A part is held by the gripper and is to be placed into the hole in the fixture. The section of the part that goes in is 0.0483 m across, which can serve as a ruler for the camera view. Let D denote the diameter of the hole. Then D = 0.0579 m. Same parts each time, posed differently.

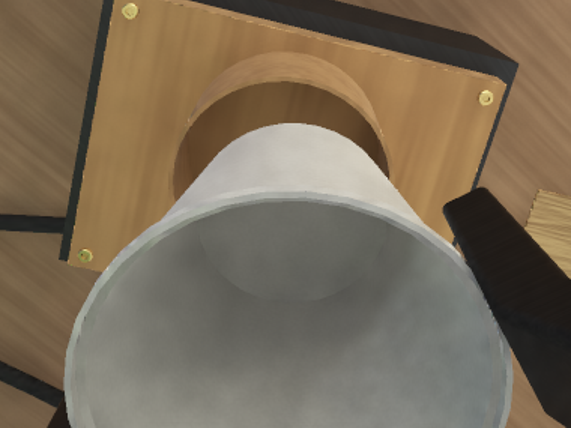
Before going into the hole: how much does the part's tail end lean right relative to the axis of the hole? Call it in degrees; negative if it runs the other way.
0
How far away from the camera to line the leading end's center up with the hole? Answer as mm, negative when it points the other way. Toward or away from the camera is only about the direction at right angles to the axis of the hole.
-1

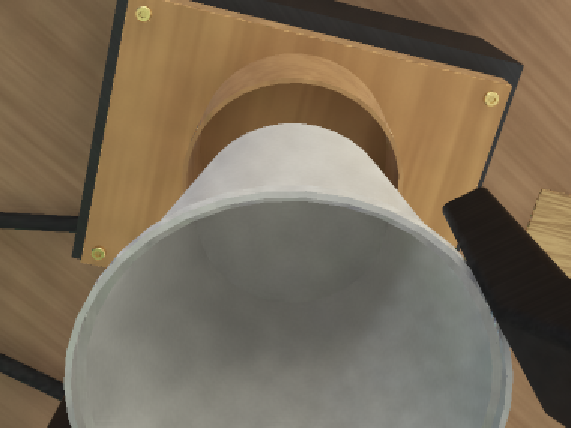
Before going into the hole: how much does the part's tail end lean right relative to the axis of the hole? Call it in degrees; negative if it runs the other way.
0
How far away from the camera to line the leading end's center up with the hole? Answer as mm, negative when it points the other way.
0

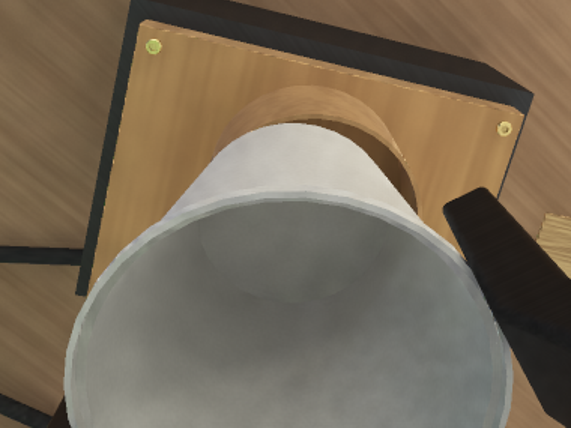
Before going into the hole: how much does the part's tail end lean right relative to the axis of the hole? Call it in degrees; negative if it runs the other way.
-2
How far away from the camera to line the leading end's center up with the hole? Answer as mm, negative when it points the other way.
8

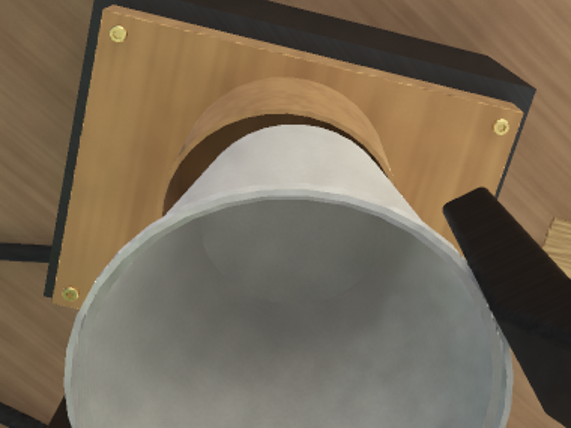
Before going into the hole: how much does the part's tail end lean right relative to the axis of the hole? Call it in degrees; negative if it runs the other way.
0
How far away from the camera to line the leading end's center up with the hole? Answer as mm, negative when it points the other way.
2

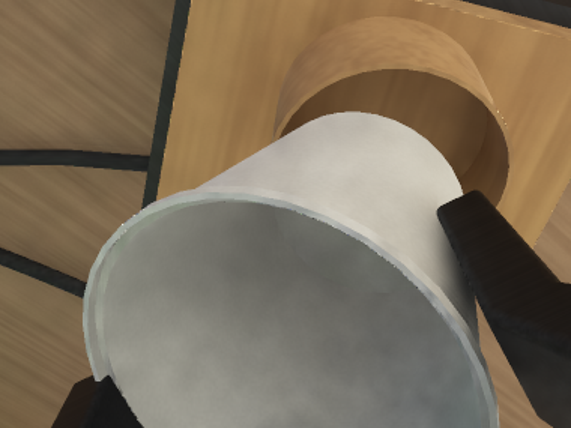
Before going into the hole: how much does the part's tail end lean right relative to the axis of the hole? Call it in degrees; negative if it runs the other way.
-16
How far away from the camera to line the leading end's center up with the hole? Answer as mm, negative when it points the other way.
-3

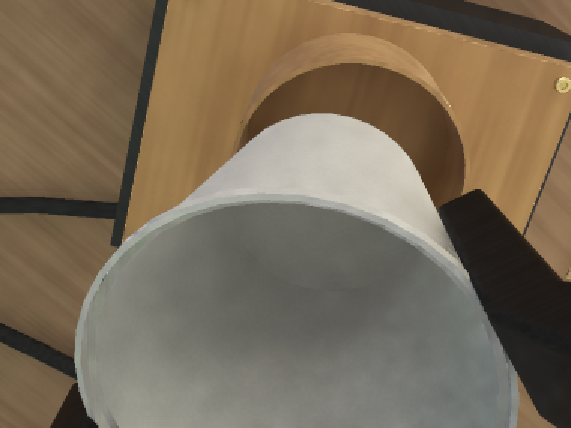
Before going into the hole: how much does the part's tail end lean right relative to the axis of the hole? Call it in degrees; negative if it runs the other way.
-6
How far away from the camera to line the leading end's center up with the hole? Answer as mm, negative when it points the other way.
-5

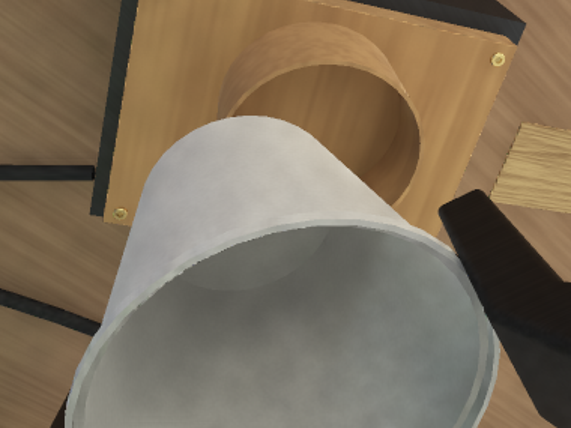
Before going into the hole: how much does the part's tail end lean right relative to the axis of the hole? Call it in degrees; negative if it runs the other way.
8
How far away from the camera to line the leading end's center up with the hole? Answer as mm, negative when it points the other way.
7

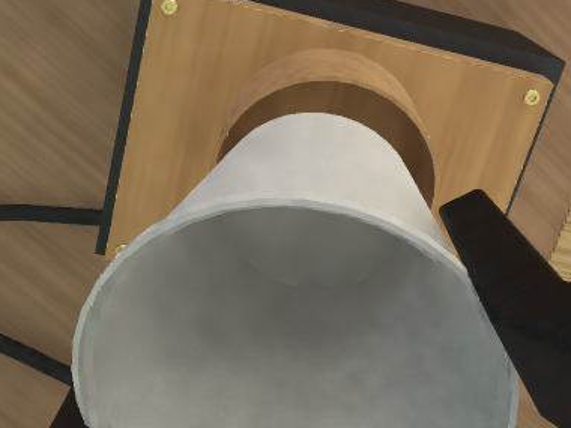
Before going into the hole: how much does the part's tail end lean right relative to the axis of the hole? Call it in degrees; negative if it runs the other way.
-4
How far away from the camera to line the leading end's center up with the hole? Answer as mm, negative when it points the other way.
1
